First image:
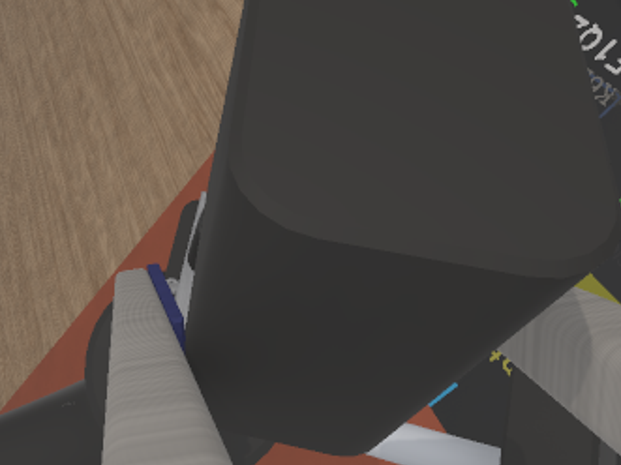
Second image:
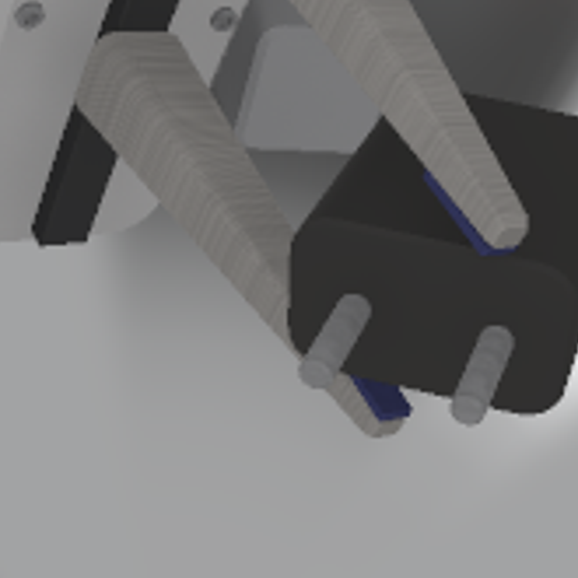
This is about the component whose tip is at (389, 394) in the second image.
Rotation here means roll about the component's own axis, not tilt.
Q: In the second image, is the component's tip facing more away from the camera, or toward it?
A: Toward

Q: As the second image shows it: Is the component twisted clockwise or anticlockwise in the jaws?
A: Anticlockwise

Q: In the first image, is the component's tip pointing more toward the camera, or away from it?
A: Away

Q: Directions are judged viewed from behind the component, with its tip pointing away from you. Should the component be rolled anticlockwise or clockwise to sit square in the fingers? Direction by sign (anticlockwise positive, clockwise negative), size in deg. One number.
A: 21

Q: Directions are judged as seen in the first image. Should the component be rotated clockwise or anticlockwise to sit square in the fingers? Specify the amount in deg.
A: Anticlockwise, 21°
